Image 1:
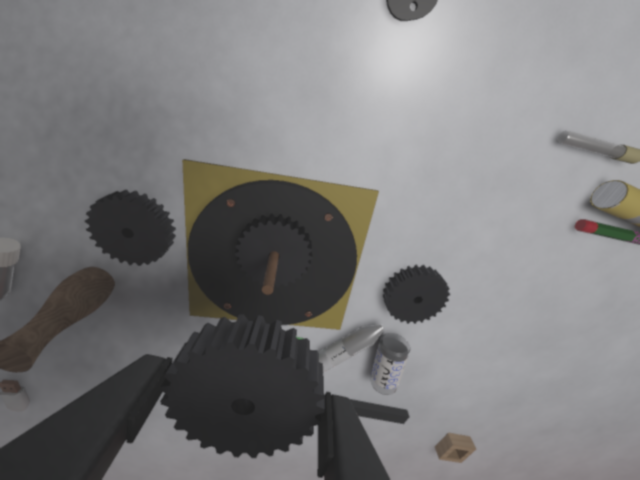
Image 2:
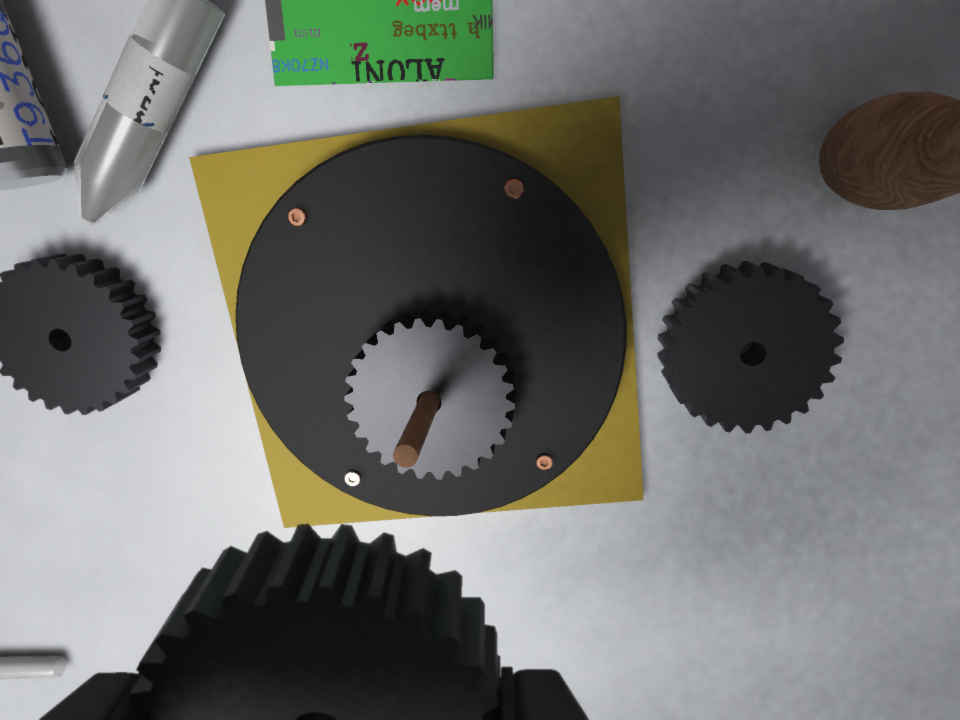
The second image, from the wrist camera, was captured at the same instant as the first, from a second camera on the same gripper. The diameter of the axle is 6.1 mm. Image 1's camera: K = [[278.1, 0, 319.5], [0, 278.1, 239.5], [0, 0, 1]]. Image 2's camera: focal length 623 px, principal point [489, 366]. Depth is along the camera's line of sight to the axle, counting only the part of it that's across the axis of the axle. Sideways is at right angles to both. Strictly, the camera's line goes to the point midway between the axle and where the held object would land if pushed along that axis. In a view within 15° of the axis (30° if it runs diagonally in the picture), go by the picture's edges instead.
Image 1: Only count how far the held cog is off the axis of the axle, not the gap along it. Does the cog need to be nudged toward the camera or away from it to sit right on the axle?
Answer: Away from it

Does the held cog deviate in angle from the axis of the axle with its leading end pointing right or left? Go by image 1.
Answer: Right

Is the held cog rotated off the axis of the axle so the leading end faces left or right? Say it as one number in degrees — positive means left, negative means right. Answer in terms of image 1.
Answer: -4

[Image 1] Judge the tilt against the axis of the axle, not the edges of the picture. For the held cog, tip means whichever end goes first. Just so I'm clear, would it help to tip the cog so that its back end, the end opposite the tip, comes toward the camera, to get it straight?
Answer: No

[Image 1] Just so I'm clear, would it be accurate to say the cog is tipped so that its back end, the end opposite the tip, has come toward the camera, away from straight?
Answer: Yes

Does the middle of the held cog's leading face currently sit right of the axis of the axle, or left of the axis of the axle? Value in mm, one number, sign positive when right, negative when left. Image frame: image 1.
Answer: 0.2
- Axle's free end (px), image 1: [267, 290]
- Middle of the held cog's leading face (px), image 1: [252, 373]
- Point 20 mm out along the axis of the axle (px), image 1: [262, 315]
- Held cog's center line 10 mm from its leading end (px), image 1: [245, 399]
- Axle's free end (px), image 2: [405, 456]
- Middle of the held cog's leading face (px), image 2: [338, 658]
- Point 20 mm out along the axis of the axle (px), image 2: [386, 497]
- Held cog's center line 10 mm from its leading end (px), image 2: [322, 714]
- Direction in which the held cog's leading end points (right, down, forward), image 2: [0.00, -0.38, 0.93]
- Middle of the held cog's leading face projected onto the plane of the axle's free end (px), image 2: [407, 483]
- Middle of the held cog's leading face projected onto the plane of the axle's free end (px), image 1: [269, 279]
